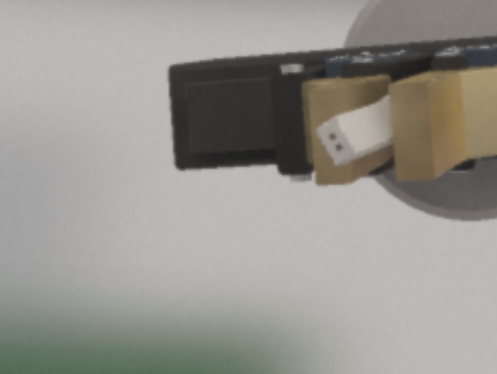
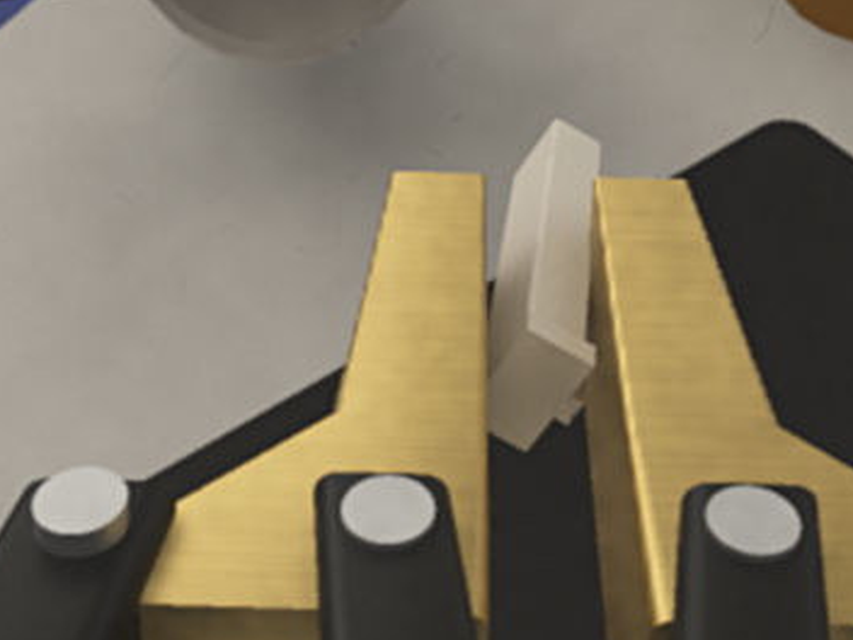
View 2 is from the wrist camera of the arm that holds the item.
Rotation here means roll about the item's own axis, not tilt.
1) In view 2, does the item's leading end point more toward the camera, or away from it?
away

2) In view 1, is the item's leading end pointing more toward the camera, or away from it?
toward

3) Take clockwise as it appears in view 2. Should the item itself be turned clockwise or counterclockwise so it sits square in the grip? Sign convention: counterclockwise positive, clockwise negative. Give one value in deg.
29
